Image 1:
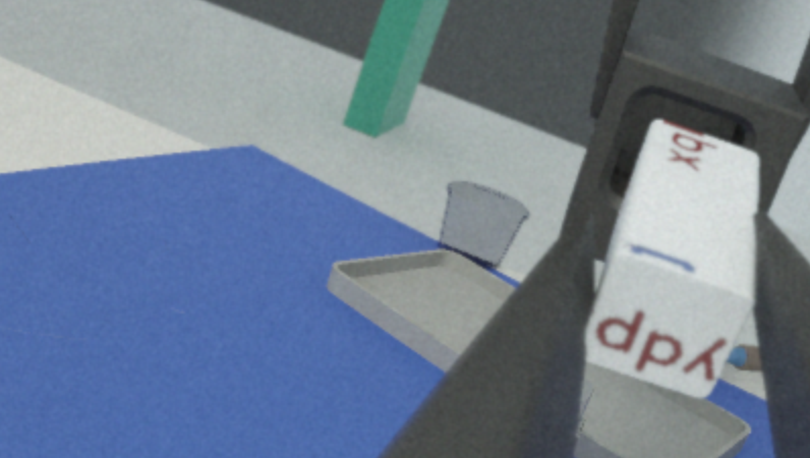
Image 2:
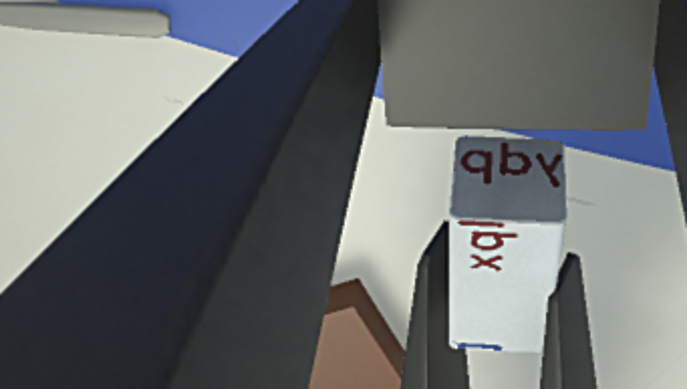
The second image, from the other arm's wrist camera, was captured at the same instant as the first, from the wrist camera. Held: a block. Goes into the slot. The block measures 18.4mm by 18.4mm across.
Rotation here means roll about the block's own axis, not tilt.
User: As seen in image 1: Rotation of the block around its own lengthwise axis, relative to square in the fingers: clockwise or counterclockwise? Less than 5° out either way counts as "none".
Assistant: clockwise
